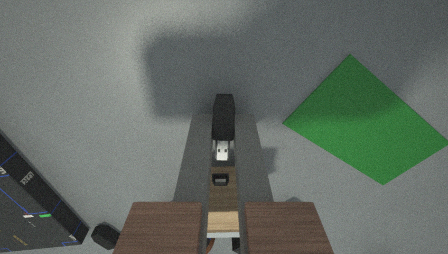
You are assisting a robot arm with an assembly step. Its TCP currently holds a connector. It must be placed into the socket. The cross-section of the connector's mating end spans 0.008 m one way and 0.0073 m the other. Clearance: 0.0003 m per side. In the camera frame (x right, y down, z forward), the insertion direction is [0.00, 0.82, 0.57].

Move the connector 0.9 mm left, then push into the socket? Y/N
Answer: No. Swing the connector's tail end 3° left and 20° toward the camera, pivoting on its tip. Then make that move, and guide it straight in.
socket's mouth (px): x=220, y=179
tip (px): x=221, y=157
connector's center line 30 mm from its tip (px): x=224, y=104
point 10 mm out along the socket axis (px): x=220, y=167
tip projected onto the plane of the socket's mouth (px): x=222, y=178
